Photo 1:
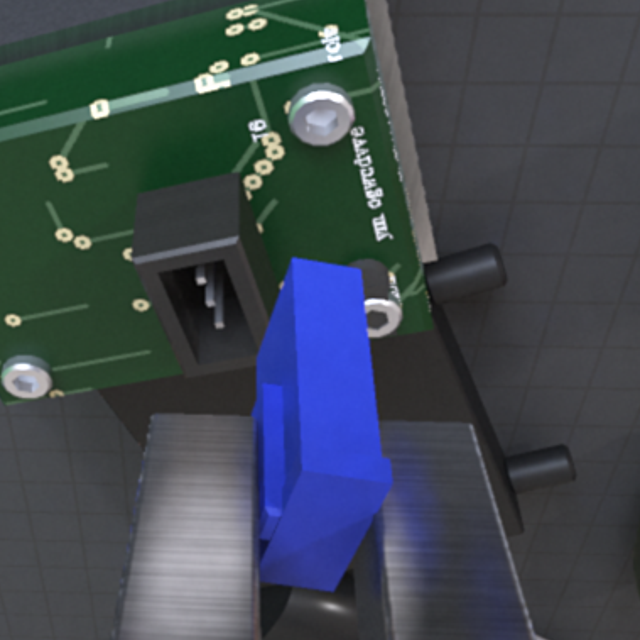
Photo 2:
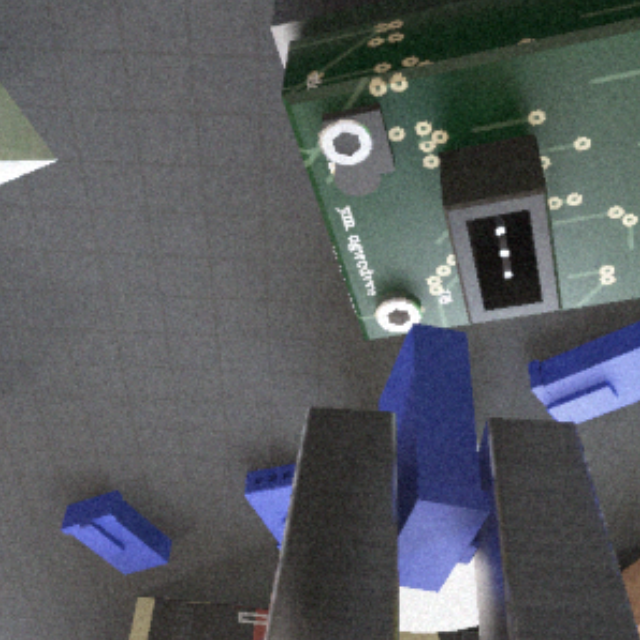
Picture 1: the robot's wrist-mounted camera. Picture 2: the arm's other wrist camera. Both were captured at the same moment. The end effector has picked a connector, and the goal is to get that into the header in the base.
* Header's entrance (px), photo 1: [210, 314]
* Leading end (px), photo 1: [306, 313]
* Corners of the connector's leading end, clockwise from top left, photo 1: [292, 255], [360, 266], [318, 366], [256, 356]
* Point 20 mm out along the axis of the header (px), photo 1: [204, 494]
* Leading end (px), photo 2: [421, 365]
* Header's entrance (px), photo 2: [505, 262]
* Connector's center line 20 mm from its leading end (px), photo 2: [428, 536]
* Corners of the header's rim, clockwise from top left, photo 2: [465, 220], [529, 209], [543, 302], [484, 311]
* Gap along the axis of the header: 7.5 mm
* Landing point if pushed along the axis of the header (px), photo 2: [419, 314]
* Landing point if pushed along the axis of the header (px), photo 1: [302, 253]
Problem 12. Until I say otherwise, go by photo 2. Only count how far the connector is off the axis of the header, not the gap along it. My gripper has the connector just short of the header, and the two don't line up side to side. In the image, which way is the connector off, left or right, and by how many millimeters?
Left, 9.3 mm
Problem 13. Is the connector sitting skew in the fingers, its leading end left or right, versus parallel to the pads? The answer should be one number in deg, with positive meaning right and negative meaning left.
0
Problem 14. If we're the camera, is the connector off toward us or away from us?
away from us
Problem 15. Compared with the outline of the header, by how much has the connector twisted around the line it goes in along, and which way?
Clockwise, 28°.
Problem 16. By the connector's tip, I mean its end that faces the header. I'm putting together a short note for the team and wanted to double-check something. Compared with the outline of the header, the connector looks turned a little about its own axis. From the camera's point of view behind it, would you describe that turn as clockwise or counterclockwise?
Clockwise
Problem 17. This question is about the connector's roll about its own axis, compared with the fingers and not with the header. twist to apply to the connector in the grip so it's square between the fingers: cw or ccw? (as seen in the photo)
ccw
